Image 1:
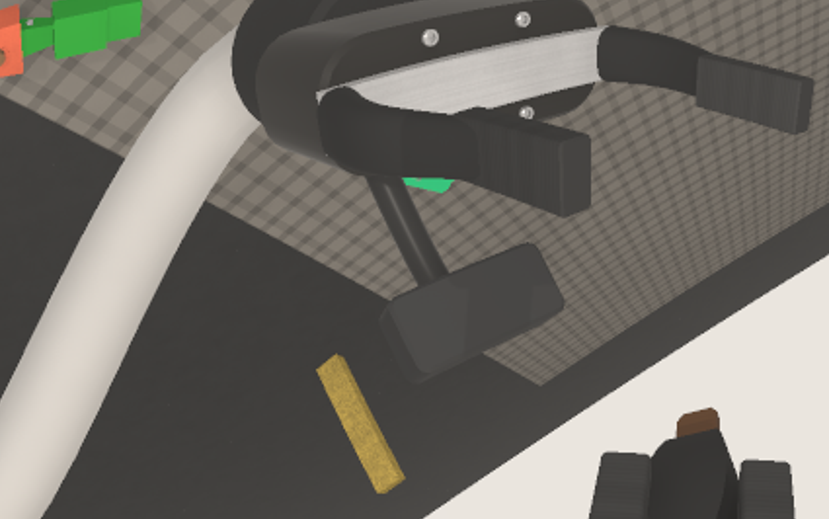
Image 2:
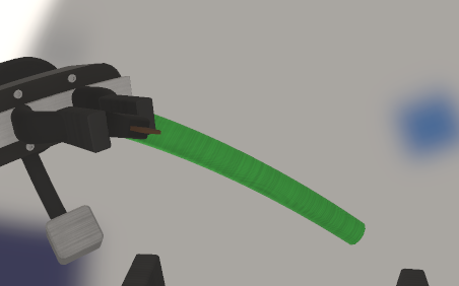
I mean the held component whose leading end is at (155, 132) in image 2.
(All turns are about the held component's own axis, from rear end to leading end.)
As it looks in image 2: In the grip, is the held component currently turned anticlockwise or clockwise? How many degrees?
clockwise, 20°
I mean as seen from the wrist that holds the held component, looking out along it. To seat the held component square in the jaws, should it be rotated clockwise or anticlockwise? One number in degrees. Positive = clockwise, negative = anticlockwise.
20
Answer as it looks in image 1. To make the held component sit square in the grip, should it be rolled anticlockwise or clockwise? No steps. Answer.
clockwise
